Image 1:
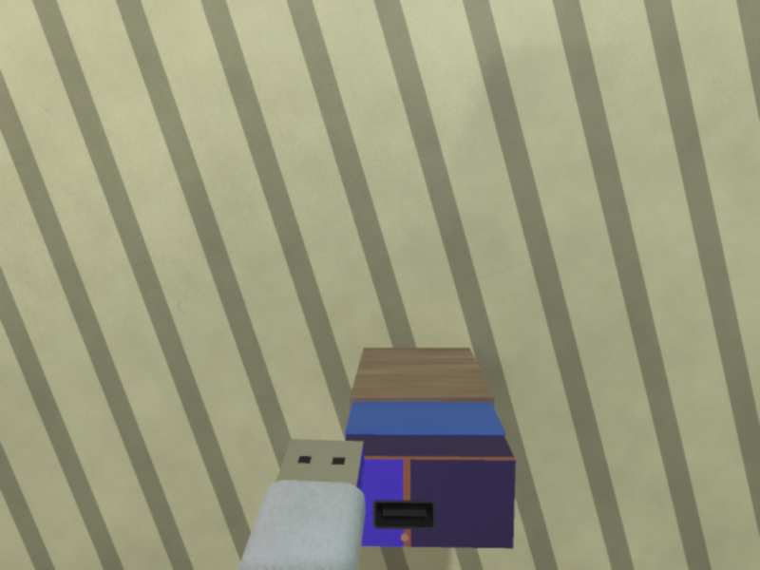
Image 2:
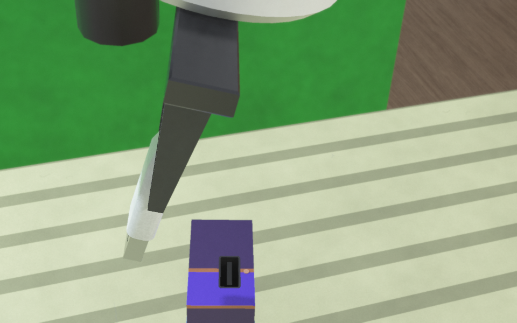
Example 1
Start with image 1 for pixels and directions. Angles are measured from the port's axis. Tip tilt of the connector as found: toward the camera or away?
As found, the tip is tilted 16.7° toward the camera.
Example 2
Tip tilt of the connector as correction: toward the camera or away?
As correction, the tip should be tilted 16.7° away from the camera.
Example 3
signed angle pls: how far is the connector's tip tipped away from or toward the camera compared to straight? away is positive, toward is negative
-16.7°
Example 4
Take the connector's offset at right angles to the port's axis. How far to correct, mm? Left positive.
-18.0 mm
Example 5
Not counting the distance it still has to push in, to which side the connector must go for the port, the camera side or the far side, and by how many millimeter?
To the far side, 29.7 mm.
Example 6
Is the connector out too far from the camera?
No
